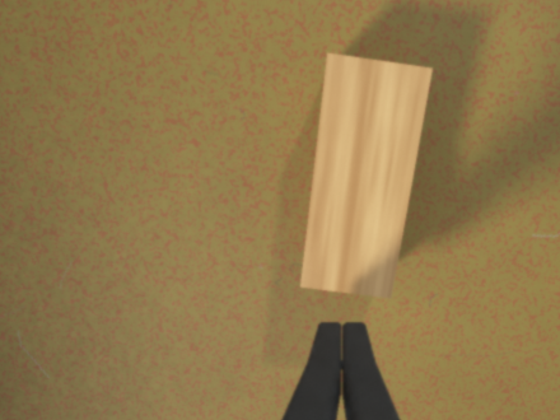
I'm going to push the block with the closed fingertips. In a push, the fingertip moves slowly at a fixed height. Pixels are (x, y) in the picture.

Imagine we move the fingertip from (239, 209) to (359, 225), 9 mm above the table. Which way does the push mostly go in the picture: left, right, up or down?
right

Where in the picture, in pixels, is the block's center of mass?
(360, 180)

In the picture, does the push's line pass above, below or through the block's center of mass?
Below it

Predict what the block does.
It slides, and turns counterclockwise by about 35° (seen from above).
